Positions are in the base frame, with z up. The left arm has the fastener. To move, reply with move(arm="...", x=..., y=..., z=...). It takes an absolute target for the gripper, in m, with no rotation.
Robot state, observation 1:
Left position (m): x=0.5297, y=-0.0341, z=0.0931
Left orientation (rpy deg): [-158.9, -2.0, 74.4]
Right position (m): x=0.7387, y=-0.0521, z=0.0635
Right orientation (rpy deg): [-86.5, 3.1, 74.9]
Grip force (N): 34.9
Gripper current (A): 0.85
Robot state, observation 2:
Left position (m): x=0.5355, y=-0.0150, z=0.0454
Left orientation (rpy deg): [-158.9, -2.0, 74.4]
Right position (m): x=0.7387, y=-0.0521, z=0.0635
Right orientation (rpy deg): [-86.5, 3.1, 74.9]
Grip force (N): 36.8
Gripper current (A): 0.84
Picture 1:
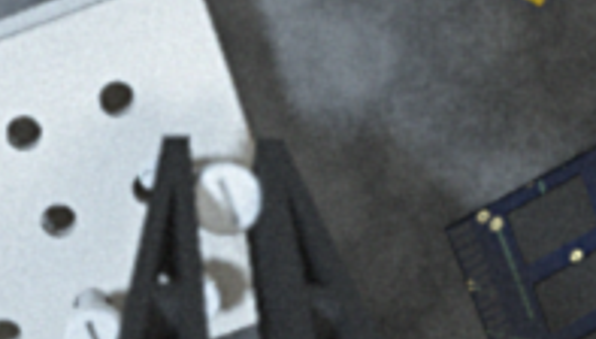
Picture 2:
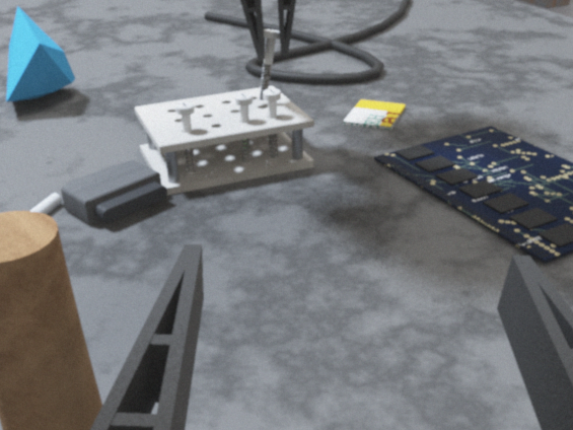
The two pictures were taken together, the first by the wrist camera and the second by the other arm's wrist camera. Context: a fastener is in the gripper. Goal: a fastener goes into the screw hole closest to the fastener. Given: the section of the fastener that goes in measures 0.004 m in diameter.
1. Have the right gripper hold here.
move(arm="right", x=0.7387, y=-0.0521, z=0.0635)
